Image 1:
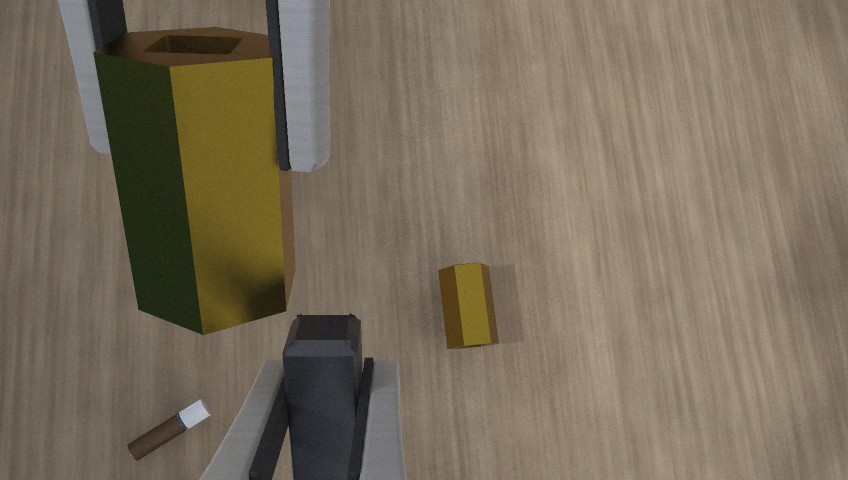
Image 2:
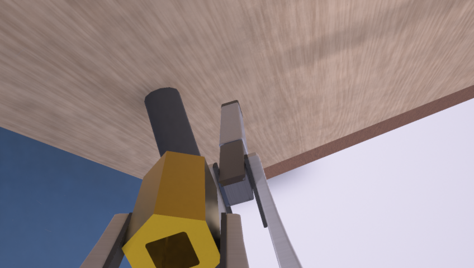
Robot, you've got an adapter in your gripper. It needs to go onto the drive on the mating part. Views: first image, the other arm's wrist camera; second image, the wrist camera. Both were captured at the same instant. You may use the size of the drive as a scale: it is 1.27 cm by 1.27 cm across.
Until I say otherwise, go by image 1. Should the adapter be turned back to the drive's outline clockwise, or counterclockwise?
clockwise
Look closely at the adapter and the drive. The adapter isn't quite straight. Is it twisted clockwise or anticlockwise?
anticlockwise
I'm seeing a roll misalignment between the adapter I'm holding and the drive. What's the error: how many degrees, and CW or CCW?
1.8° CCW
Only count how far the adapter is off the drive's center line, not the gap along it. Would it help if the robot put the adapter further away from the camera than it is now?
No
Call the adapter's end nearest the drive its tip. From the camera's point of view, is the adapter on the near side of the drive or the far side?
The far side.
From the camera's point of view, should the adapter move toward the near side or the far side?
Toward the near side.
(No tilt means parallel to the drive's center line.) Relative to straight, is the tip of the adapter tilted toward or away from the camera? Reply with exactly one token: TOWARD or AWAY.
AWAY
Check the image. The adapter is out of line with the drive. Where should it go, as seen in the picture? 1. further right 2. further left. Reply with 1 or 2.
1
